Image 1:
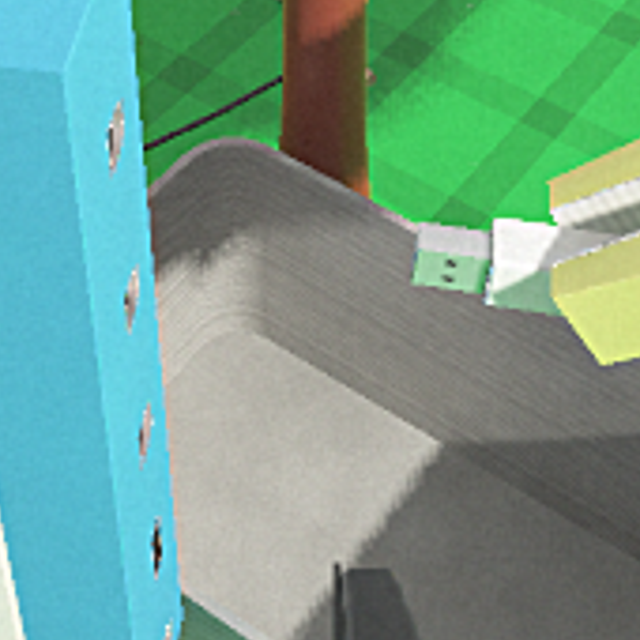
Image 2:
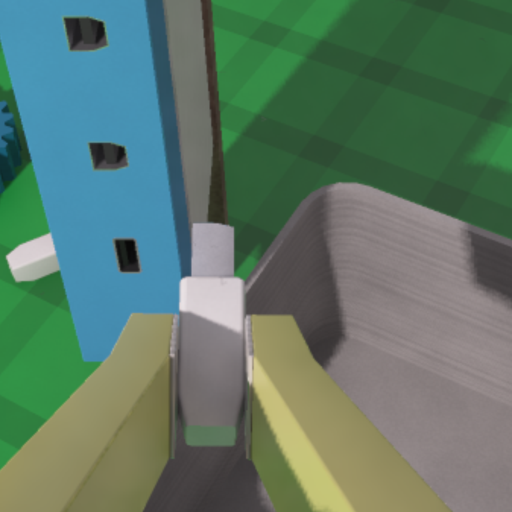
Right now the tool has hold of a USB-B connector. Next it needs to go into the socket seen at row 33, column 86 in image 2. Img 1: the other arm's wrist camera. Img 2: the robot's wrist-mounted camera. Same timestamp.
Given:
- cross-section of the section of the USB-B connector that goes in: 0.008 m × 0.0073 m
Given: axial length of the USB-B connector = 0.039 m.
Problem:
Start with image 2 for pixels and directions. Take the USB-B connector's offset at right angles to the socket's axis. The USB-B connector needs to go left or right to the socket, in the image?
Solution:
Left
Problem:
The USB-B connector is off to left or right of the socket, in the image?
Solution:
Right
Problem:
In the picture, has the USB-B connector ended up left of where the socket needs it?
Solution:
No
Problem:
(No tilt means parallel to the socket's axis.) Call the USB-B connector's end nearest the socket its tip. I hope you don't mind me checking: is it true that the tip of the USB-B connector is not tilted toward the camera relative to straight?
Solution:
No
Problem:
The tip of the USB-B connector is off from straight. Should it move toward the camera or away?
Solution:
away
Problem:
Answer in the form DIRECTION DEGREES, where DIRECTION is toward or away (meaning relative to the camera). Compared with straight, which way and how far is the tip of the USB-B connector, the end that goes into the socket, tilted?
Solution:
toward 5.0
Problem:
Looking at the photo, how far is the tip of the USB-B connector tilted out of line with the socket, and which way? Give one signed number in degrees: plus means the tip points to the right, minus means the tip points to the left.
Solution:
-3.3°
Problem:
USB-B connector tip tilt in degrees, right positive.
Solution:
-3.3
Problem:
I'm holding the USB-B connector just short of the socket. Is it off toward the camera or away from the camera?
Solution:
It's off away from the camera.
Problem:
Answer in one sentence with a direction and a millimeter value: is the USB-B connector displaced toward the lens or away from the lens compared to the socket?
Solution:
It is displaced 7.6 mm away from the lens.
